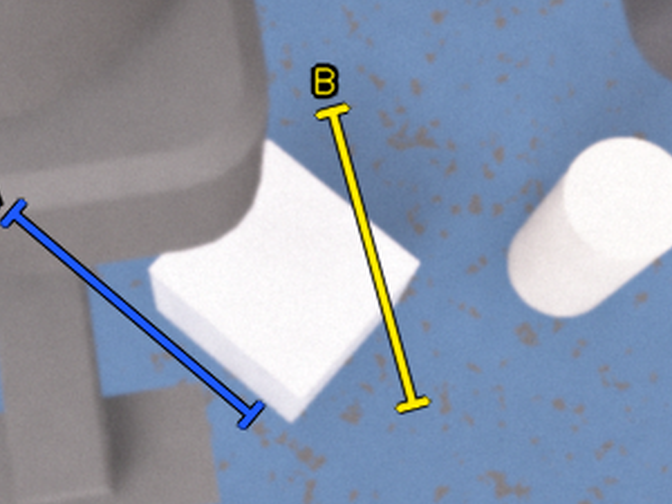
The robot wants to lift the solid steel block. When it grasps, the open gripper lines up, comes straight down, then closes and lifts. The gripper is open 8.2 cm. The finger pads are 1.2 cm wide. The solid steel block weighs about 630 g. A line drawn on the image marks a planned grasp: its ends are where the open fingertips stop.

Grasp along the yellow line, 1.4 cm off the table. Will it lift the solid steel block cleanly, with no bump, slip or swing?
No.
